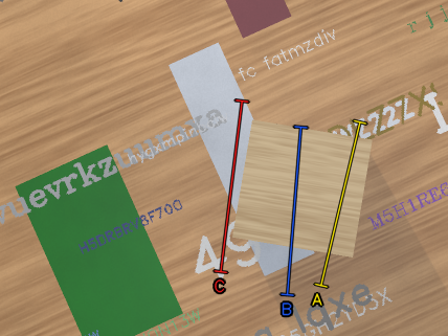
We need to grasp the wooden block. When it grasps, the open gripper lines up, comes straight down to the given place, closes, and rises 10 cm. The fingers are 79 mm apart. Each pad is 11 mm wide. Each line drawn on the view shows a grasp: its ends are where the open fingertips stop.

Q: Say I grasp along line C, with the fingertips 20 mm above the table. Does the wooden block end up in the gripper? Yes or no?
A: No
